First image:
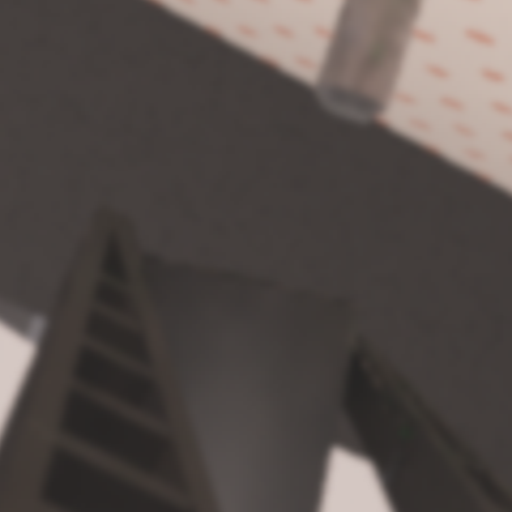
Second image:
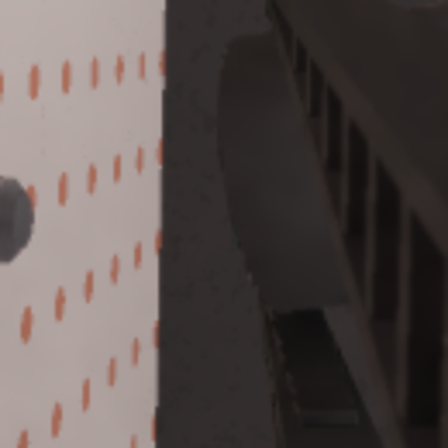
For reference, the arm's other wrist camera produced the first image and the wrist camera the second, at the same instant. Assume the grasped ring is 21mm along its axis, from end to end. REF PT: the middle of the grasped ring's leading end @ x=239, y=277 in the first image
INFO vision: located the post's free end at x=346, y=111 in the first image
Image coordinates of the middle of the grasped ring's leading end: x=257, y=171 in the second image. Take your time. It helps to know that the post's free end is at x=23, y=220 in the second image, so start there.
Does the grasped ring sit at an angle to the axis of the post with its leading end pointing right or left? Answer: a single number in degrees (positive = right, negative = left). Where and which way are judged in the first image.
-7
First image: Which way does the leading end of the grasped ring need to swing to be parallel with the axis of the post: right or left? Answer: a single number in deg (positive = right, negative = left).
7
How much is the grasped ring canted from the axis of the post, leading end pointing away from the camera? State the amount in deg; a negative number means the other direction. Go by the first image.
-5
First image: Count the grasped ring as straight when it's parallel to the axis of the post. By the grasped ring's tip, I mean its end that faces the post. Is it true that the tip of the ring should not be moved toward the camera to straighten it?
Yes
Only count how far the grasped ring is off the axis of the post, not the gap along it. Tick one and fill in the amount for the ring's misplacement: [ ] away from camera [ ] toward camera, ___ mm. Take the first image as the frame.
Away from camera, 13.4 mm
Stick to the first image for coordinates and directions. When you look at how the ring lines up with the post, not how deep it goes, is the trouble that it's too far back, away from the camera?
Yes
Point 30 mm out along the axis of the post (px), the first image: x=234, y=448
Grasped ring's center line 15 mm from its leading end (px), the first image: x=207, y=438
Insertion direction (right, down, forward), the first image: [0.35, -0.91, 0.23]
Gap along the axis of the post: 15.3 mm
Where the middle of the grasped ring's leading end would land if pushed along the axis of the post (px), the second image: x=85, y=165
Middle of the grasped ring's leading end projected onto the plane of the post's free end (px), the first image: x=290, y=126
